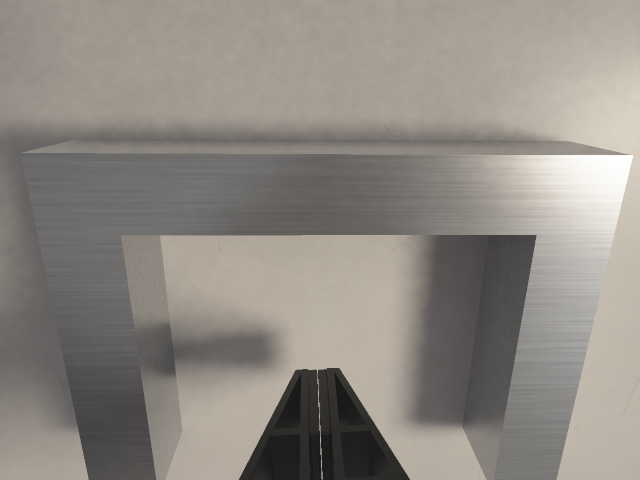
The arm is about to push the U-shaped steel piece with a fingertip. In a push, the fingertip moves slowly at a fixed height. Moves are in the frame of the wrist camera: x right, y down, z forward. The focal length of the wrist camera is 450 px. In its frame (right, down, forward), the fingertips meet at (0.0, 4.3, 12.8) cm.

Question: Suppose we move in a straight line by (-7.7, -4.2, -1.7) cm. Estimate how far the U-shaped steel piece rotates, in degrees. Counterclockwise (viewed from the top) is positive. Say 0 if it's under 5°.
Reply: -11

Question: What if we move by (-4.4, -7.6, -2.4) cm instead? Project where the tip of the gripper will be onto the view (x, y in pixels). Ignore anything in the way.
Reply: (127, 98)

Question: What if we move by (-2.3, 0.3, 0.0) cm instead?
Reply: (238, 403)
